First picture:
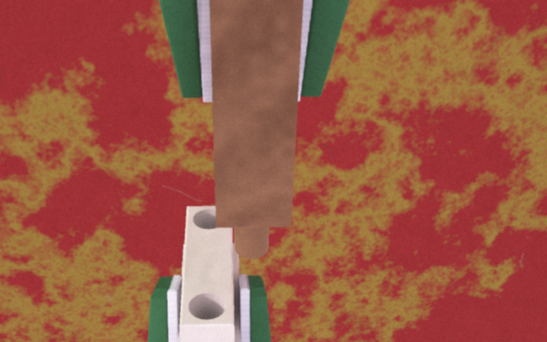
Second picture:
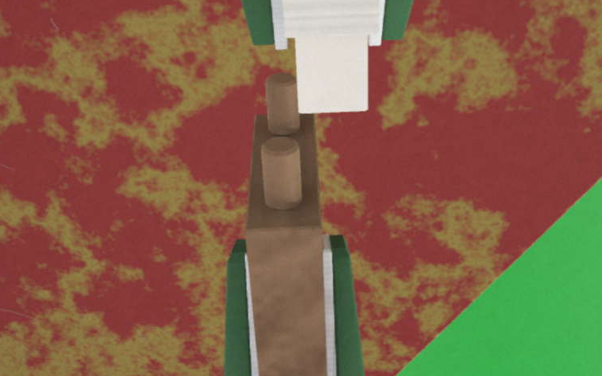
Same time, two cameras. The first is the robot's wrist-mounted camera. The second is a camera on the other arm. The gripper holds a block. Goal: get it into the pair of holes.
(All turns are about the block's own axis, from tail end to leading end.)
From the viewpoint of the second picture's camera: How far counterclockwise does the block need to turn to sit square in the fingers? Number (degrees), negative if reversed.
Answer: 0

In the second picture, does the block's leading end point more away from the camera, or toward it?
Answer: toward
